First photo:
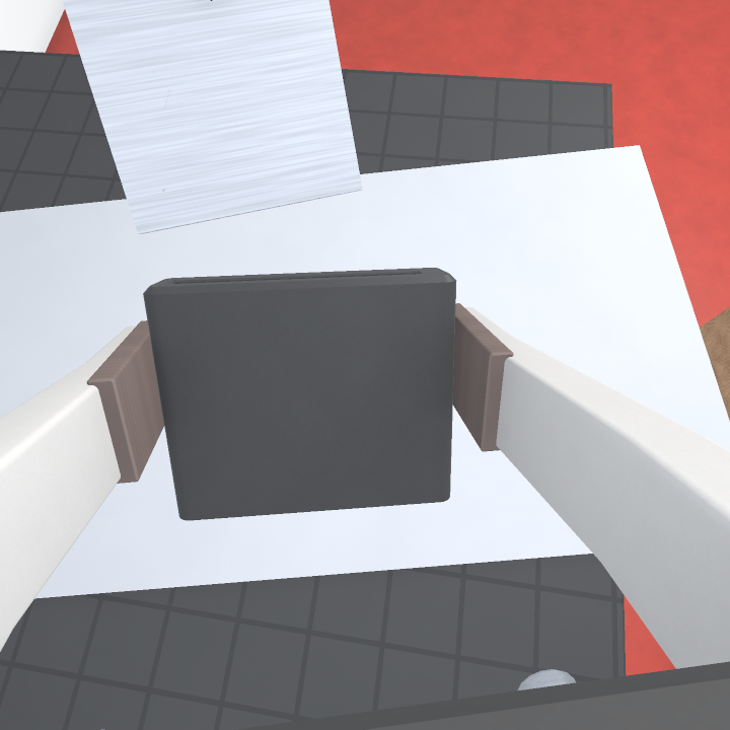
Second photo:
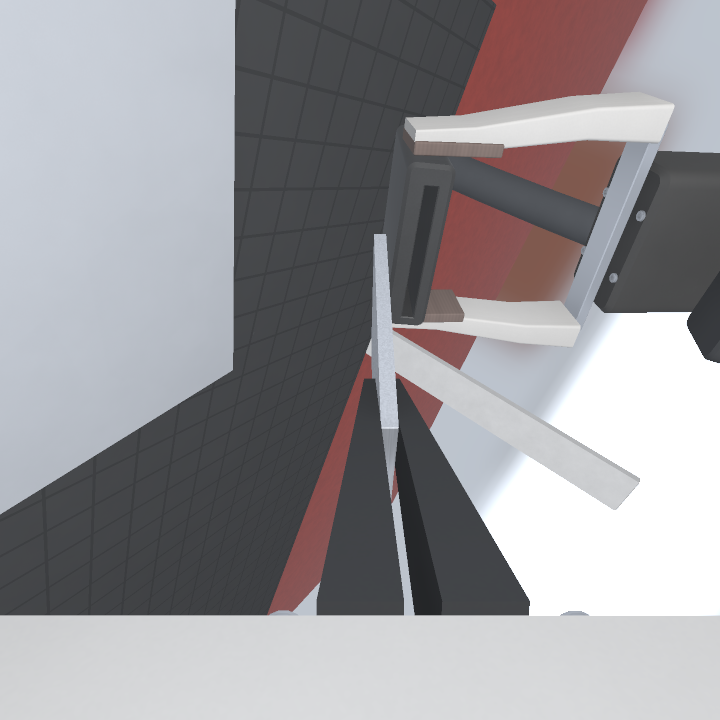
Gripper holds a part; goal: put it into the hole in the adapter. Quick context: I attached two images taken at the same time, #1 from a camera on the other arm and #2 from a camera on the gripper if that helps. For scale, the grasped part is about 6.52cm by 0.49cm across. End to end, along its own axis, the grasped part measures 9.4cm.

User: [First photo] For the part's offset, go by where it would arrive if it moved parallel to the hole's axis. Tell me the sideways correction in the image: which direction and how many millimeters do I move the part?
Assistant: Right, 10.7 mm

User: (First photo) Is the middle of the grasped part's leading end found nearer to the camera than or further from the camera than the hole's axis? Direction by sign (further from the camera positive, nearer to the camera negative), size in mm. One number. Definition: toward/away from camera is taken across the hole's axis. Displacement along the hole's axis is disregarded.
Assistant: +19.3

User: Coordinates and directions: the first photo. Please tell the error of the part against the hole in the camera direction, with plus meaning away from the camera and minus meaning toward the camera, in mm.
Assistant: +19.3 mm

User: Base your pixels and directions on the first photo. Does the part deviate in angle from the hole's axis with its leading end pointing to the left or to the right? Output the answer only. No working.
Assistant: right

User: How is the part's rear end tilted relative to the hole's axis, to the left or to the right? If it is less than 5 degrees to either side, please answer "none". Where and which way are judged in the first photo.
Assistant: left

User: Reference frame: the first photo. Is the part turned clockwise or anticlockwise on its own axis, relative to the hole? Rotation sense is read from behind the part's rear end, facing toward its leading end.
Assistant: anticlockwise

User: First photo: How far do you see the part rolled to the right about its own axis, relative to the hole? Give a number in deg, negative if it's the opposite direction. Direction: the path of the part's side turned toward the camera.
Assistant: +6
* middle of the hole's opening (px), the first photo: (297, 277)
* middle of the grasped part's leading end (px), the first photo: (253, 211)
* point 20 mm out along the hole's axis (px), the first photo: (292, 198)
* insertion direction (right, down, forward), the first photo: [0.03, 0.95, 0.30]
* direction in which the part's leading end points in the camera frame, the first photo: [0.19, 0.93, 0.32]
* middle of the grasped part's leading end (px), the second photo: (377, 296)
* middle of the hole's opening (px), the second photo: (418, 257)
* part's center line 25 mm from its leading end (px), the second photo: (379, 335)
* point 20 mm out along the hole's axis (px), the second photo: (423, 278)
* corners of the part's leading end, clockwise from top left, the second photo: (374, 233), (386, 233), (380, 346), (371, 346)
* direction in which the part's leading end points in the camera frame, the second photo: [0.00, -0.74, 0.68]
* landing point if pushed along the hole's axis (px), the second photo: (376, 277)
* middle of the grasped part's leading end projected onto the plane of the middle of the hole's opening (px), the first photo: (258, 271)
